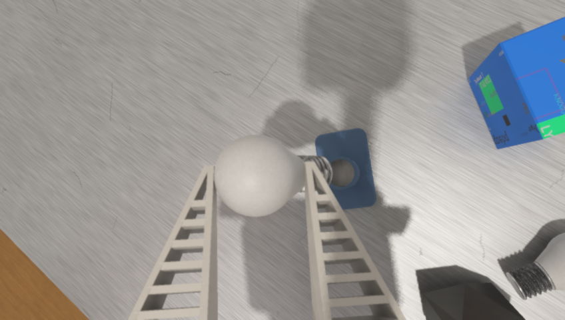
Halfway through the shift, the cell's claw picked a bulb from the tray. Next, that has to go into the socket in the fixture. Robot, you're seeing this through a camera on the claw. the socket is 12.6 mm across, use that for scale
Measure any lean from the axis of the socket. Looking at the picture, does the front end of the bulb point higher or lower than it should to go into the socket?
higher
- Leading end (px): (320, 173)
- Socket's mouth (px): (340, 173)
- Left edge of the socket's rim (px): (326, 173)
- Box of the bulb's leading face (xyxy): [308, 155, 333, 190]
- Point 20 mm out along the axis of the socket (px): (333, 172)
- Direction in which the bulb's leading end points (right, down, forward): [0.78, 0.00, 0.63]
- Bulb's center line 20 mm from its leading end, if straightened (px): (307, 172)
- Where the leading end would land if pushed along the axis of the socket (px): (337, 173)
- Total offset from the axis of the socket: 1.3 mm
